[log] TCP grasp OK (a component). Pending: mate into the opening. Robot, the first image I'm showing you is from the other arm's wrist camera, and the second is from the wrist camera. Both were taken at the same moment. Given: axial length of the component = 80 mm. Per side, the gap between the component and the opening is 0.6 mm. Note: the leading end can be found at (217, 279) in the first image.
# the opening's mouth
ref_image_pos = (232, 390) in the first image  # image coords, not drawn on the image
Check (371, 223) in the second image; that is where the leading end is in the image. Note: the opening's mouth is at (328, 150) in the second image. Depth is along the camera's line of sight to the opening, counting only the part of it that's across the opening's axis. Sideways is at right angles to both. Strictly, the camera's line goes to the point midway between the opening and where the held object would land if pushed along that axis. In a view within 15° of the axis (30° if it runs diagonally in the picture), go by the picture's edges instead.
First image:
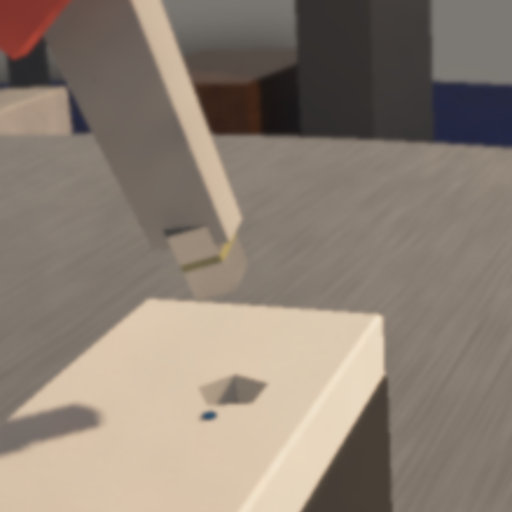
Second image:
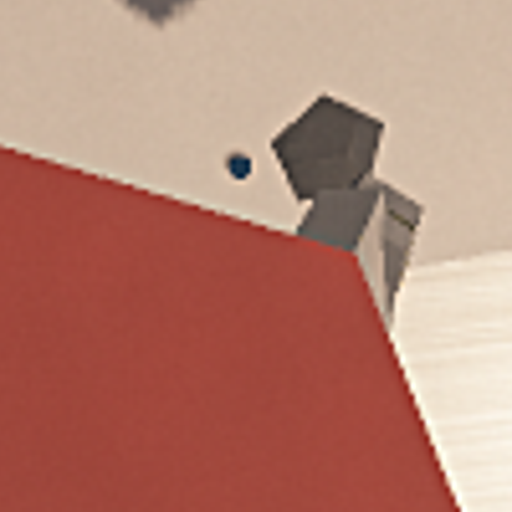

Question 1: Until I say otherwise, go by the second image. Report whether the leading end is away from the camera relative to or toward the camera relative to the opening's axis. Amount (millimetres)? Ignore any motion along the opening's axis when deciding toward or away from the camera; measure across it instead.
Toward, 0.4 mm
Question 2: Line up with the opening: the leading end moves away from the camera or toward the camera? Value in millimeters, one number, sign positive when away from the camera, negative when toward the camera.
0.4
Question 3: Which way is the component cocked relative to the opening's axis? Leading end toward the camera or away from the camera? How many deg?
Away, 15 degrees
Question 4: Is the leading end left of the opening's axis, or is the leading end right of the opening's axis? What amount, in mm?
Right, 0.3 mm
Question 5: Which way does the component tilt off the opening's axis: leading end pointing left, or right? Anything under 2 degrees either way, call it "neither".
Right
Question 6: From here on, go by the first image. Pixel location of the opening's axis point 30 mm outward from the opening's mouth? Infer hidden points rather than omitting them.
(211, 176)
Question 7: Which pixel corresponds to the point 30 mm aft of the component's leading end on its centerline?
(130, 84)
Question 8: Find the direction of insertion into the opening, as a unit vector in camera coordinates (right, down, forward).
[0.02, 0.88, 0.48]
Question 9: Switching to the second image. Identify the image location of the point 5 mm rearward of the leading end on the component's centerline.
(362, 244)
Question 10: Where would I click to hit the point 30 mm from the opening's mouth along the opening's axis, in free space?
(411, 306)
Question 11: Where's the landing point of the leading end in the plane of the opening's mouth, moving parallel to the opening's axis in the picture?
(329, 145)
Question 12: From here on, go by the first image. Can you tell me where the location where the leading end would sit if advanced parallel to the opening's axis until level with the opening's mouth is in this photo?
(229, 389)
